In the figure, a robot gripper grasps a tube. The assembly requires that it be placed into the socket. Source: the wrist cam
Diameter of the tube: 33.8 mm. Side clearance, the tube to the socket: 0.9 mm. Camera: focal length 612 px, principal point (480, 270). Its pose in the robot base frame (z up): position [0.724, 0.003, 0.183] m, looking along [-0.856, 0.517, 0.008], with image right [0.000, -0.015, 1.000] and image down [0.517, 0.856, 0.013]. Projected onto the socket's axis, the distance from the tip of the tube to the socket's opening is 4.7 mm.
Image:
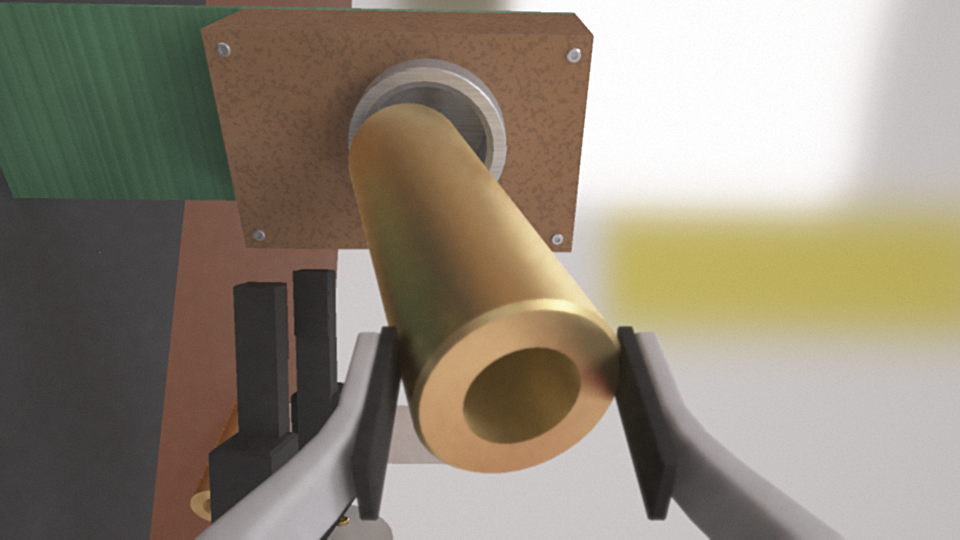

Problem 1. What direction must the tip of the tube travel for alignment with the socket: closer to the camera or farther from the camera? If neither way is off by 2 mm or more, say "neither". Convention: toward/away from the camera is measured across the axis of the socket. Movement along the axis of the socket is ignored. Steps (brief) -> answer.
Leading end at (407, 161), socket at (426, 149)
Gap along the axis ≈ 4.7 mm
Pushed straight in, it lands at (408, 155)
Its miss has a component of 11.1 px farther from the camera
Scale that way ≈ 3.19 px/mm
Offset = 11.1 / 3.19 = 3.5 mm
Final answer: closer
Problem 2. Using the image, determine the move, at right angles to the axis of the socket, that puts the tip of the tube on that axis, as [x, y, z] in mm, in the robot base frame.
[0.0, -2.1, 5.4]
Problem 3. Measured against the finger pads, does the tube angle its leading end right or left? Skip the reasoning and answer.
left
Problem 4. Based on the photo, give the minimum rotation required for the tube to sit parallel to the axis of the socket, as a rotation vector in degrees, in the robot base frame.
[0, 16, 1]
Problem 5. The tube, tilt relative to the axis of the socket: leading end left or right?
left
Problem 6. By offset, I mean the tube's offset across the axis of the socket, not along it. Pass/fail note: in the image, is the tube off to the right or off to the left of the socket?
Off to the left
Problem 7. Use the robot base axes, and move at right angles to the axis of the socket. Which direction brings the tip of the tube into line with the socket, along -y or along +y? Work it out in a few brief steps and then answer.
Move right ≈ 4.7 mm, along [0.00, 0.26, 0.97]
Move farther from the camera ≈ -3.5 mm, along [0.00, 0.97, -0.26]
y: 4.7 × 0.26 + -3.5 × 0.97 = -2.2 mm
Final answer: -y
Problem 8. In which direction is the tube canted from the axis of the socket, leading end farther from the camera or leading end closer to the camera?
farther
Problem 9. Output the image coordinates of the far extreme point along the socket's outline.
(413, 201)
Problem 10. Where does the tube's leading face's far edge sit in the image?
(395, 213)
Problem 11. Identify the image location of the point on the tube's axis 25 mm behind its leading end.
(423, 195)
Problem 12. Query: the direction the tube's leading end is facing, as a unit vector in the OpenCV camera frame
[-0.27, -0.49, 0.83]
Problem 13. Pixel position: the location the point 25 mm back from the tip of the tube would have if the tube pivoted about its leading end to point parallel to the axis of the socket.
(397, 197)
